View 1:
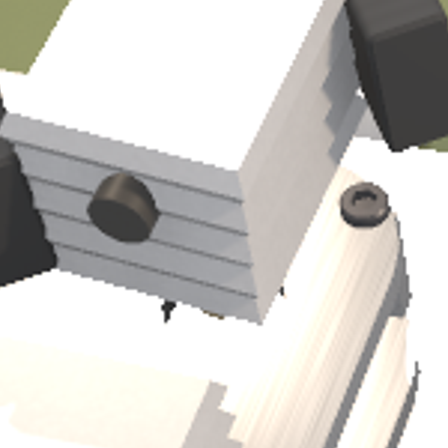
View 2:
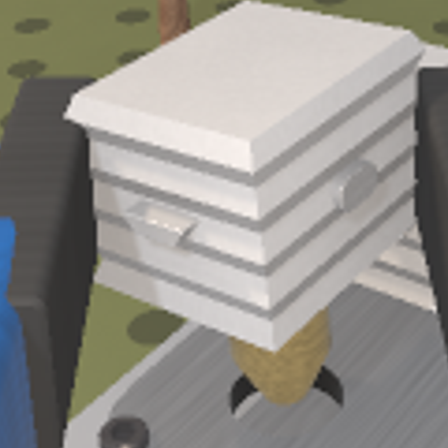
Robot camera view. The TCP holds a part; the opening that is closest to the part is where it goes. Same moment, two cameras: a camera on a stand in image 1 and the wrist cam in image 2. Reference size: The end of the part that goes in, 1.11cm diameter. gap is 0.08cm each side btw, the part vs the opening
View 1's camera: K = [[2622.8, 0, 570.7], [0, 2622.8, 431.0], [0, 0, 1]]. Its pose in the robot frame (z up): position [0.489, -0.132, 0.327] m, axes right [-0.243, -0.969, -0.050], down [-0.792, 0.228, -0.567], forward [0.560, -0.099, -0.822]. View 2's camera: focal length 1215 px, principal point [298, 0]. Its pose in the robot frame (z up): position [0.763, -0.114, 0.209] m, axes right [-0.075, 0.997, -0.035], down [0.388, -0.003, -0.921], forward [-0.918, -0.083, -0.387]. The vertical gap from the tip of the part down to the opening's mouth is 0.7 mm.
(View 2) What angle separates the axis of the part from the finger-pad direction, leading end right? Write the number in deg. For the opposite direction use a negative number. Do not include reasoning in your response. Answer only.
5
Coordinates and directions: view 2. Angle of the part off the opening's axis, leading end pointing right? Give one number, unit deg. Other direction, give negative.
3
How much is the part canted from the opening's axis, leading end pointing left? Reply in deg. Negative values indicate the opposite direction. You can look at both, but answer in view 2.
-3
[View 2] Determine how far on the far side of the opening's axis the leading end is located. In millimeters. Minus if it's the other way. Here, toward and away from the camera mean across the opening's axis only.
0.2
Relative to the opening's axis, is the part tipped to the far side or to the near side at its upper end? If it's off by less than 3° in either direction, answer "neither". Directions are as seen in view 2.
neither
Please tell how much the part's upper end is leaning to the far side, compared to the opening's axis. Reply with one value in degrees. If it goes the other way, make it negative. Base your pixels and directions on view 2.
2
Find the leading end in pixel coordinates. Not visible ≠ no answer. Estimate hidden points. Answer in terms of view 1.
[222, 298]
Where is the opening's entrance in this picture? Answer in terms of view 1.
[223, 301]
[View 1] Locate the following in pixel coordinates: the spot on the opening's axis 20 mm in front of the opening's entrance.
[190, 174]
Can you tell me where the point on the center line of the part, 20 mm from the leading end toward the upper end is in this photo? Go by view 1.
[202, 172]
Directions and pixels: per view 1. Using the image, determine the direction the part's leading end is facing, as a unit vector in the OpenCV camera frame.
[-0.01, 0.56, 0.83]
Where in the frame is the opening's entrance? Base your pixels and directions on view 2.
[286, 395]
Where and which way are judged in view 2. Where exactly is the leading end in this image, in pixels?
[286, 389]
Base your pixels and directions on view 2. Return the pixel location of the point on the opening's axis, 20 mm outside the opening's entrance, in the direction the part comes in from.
[278, 242]
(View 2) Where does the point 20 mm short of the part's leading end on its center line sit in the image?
[267, 232]
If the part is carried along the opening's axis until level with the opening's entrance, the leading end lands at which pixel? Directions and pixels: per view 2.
[286, 394]
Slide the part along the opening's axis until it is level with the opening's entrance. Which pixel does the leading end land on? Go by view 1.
[223, 303]
